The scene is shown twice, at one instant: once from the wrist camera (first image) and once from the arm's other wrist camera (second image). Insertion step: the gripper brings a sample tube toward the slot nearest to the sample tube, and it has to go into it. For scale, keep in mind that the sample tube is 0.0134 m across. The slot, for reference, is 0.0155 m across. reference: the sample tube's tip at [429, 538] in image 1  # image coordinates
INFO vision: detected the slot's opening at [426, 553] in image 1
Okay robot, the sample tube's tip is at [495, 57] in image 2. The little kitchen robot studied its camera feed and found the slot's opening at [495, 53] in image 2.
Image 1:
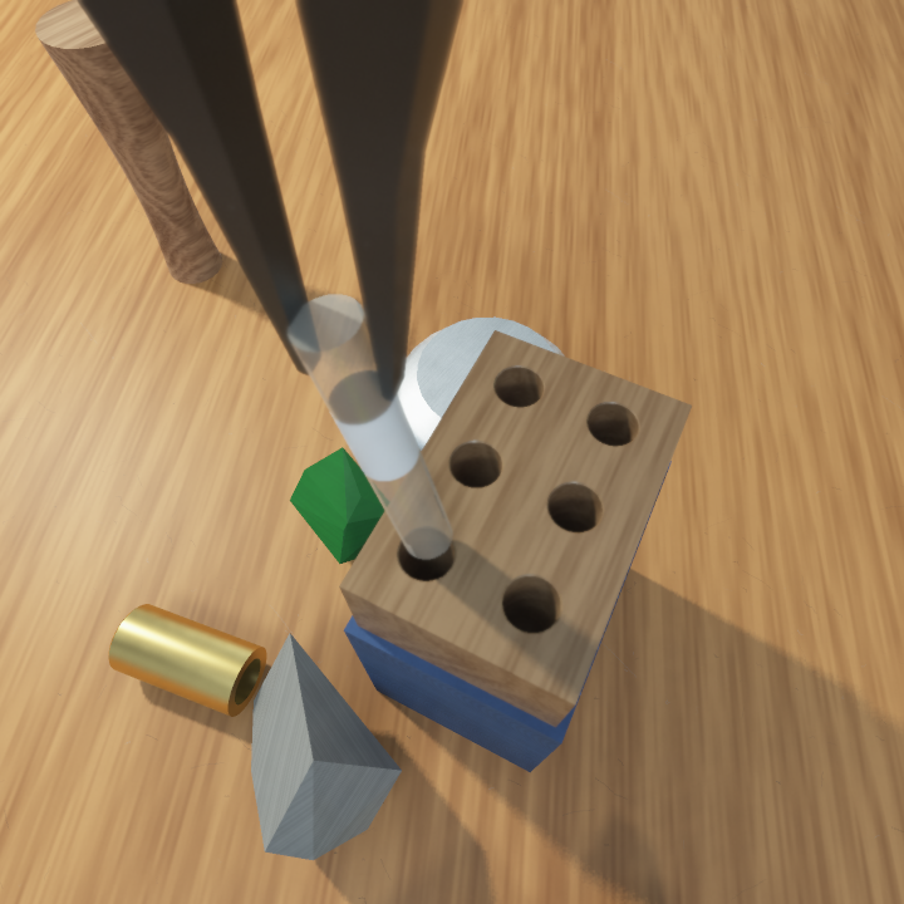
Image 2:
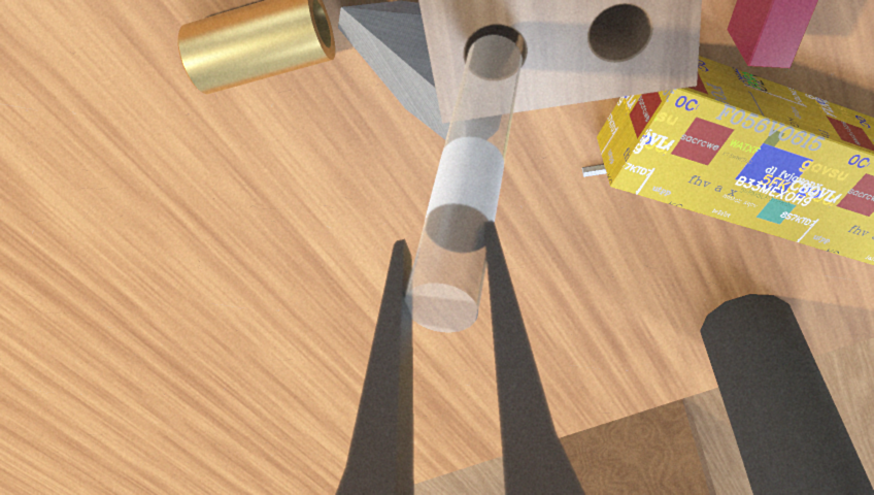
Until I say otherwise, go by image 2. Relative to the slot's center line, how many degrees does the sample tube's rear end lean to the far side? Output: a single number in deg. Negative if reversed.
1

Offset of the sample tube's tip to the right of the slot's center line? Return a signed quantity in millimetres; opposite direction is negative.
0

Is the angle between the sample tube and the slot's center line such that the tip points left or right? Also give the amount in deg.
right, 11°

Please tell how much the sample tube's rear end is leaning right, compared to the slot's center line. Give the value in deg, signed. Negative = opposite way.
-11

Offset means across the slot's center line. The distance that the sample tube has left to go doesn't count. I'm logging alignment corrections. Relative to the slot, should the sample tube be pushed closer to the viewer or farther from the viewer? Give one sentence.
It should be pushed farther from the viewer.

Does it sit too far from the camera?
No.
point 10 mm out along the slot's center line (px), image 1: [425, 539]
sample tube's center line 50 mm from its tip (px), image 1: [377, 431]
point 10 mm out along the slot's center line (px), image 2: [498, 73]
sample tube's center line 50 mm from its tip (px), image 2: [466, 189]
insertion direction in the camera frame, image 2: [-0.01, -0.68, 0.73]
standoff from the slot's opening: 6 mm
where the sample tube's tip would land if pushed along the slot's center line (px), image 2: [493, 45]
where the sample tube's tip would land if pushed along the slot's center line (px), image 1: [430, 546]
